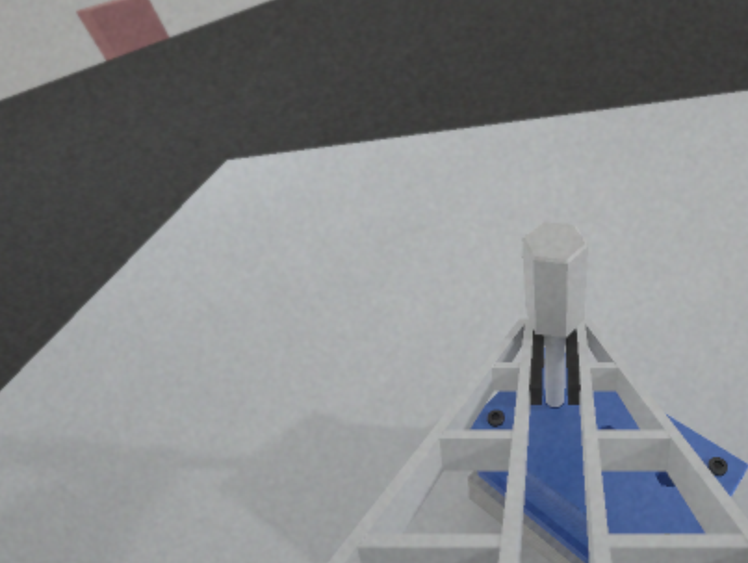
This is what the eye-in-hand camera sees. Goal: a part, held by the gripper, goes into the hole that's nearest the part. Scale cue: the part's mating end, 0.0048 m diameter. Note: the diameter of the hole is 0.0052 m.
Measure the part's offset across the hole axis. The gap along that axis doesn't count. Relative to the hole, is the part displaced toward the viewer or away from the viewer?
Toward the viewer

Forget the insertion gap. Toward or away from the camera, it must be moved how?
Away from the camera

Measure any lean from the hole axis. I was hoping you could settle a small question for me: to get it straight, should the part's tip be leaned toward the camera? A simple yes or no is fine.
Yes

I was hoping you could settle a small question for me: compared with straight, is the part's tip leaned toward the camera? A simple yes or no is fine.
No
